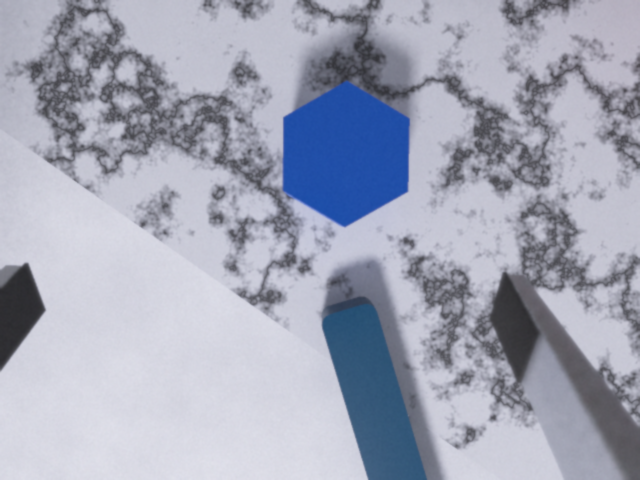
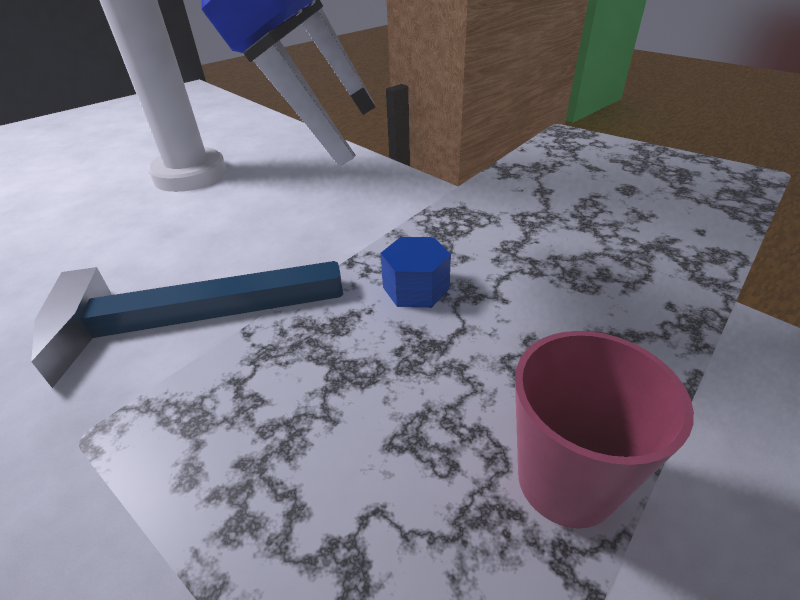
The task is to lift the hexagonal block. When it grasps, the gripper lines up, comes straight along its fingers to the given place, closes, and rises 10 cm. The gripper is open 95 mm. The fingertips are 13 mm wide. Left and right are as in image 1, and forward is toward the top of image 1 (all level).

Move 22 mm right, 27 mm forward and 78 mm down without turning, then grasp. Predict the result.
The fingers miss it, and close on air.

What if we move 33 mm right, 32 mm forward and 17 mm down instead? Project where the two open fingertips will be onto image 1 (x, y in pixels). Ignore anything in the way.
[213, 143] and [608, 151]

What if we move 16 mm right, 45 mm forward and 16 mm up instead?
[74, 38] and [630, 50]

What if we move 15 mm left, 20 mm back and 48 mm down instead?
[80, 330] and [388, 336]

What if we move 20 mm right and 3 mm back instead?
[135, 299] and [591, 308]
